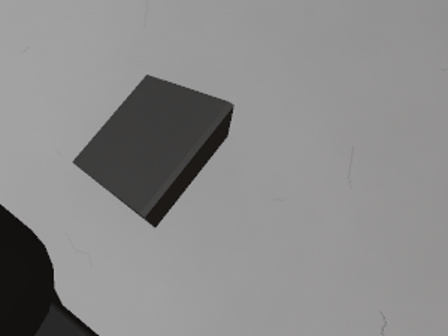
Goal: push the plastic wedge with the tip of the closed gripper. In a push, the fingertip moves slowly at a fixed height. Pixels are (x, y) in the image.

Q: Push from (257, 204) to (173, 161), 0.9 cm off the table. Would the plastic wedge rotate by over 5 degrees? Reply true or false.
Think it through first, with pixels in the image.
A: In the image, it goes mostly left.
The center of mass is at (160, 150). Projected to the push's height, it's at (161, 154).
The push's line passes through the center of mass.
Pushing left, through the center of mass, slides it with almost no turn.
Answer: false
